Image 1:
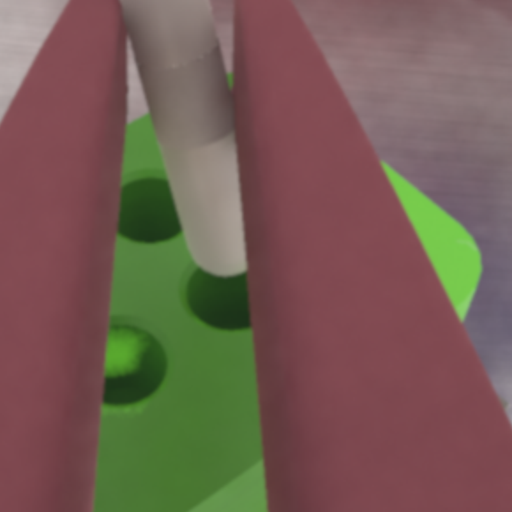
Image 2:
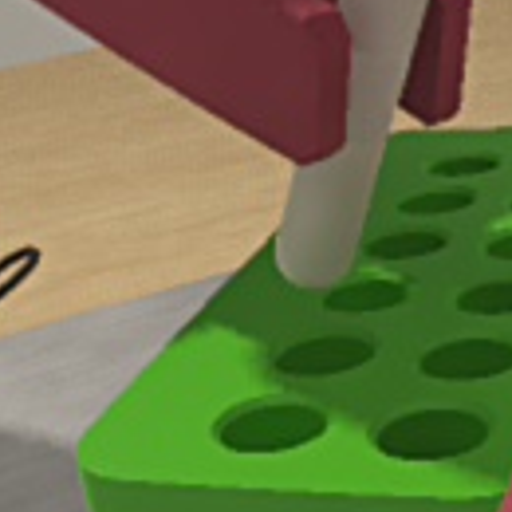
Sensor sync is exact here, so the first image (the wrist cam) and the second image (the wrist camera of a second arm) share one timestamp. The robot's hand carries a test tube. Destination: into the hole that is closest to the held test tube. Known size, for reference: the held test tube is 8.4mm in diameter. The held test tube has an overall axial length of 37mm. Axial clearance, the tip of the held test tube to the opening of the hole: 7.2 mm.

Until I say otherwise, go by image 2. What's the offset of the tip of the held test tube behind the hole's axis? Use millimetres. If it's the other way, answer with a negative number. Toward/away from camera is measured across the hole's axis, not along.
2
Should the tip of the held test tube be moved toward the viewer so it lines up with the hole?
Yes
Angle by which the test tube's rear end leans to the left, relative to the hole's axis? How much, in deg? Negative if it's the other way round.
-20
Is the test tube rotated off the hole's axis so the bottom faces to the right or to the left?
Left
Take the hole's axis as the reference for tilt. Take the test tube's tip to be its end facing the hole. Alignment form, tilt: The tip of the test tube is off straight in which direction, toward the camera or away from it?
The tip is off straight by 9° away from the camera.
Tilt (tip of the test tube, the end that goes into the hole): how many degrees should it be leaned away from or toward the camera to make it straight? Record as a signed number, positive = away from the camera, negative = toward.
-9°
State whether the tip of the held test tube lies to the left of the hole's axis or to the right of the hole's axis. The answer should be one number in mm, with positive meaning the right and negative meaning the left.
-1
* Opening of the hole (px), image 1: x=231, y=288
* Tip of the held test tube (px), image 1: x=233, y=266
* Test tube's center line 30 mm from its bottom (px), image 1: x=169, y=23
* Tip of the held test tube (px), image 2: x=306, y=282
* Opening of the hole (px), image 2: x=324, y=350
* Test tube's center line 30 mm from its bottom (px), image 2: x=378, y=16
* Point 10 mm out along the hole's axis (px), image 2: x=311, y=262
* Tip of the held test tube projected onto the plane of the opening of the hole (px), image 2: x=315, y=345
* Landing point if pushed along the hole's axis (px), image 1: x=231, y=301
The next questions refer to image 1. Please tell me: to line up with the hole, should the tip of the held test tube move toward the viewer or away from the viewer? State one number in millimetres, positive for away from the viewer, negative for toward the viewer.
2
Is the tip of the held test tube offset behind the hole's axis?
No
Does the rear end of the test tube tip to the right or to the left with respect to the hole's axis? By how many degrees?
Left, 14 deg
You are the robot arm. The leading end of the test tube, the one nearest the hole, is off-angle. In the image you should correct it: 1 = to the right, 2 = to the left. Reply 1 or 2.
2
